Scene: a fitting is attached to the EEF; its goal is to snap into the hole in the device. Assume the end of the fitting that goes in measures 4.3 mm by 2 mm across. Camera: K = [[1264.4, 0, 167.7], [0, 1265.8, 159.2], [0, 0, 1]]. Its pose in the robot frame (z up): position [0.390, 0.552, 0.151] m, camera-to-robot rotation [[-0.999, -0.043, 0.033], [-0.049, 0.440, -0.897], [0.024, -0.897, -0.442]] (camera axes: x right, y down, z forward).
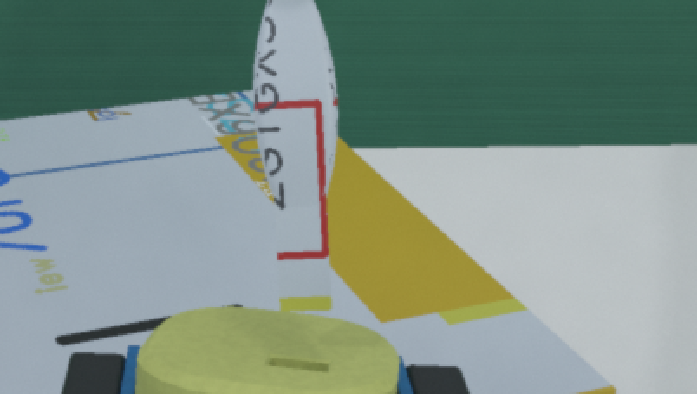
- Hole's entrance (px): (298, 362)
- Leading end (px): (306, 309)
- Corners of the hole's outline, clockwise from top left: (271, 354), (328, 361), (326, 371), (267, 364)
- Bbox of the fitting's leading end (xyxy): [280, 306, 332, 312]
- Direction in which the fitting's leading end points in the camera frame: [0.06, 1.00, 0.03]
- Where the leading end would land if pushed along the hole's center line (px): (302, 362)
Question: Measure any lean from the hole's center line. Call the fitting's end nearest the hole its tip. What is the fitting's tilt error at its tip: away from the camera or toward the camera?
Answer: The tip is off by 8° toward the camera.
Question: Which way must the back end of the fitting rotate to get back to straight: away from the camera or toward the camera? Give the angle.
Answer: Toward the camera, 8°
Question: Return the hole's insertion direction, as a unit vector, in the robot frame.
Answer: [0.02, 0.27, -0.96]
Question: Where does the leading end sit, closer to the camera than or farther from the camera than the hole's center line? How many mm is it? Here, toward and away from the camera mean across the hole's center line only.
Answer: Farther, 0.2 mm
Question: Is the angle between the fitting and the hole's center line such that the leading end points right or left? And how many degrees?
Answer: Right, 7°
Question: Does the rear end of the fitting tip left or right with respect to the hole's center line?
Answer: Left
